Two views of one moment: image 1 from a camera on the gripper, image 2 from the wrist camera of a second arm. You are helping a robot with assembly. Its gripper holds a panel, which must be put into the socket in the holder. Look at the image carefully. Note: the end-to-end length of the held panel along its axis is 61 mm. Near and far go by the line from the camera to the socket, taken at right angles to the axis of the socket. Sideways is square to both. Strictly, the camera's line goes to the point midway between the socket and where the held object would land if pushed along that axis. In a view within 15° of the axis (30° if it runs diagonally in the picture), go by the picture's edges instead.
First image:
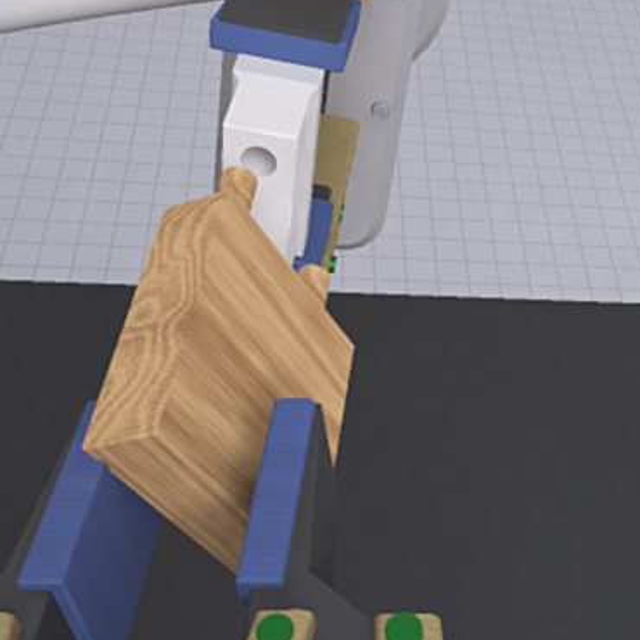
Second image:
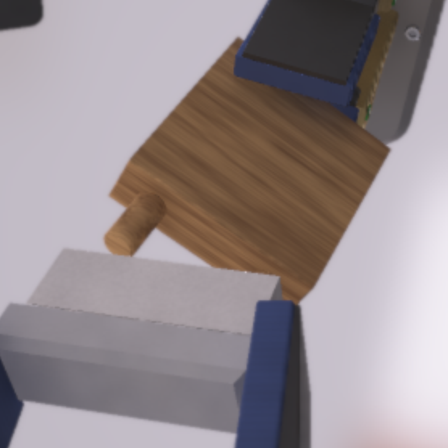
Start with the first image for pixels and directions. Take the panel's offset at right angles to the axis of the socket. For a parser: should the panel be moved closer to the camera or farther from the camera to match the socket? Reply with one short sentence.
It should be moved farther from the camera.
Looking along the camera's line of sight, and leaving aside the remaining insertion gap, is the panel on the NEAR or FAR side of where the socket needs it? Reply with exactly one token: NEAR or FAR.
NEAR
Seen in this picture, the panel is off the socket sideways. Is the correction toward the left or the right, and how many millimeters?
Toward the left, 4.6 mm
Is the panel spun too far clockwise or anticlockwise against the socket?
anticlockwise
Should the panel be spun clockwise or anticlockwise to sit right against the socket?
clockwise
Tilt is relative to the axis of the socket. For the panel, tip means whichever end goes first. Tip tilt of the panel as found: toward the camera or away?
As found, the tip is tilted 6° toward the camera.
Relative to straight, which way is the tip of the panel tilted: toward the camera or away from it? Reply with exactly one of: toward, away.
toward
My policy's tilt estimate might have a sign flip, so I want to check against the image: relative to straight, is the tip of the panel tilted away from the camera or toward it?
The tip is tilted toward the camera.
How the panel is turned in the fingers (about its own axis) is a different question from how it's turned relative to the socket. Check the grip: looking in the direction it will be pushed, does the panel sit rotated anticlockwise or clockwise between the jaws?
It sits rotated anticlockwise between the jaws.
